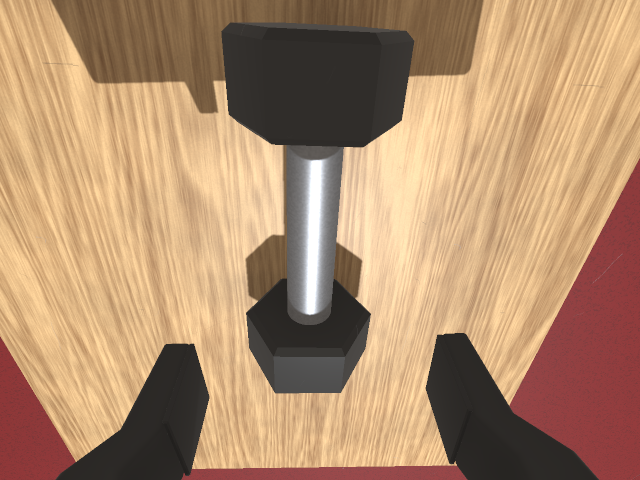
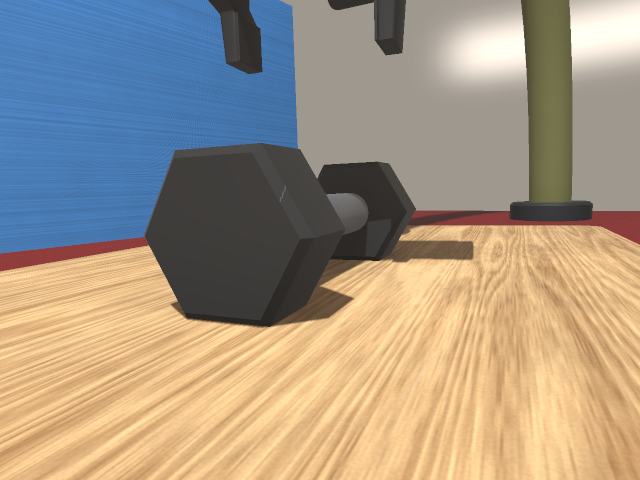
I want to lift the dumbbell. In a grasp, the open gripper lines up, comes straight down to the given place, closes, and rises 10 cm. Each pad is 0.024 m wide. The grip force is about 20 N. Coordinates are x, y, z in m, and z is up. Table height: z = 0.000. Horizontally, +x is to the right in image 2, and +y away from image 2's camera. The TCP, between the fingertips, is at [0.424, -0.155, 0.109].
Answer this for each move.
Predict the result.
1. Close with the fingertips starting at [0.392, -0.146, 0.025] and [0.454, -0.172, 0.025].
It's held firmly, and lifts cleanly.
